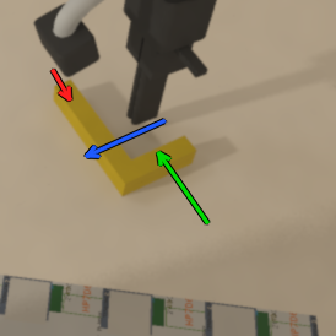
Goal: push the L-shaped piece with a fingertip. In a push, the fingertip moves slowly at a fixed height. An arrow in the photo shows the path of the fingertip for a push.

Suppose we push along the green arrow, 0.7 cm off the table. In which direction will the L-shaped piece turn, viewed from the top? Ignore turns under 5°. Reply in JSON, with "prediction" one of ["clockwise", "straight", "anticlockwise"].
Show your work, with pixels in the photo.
The push goes from (207, 222) to (159, 153).
In the photo, it goes mostly up.
The center of mass is at (116, 143).
The push's line passes right of the center of mass.
Pushing up, right of the center of mass, turns it counterclockwise.
Answer: {"prediction": "anticlockwise"}
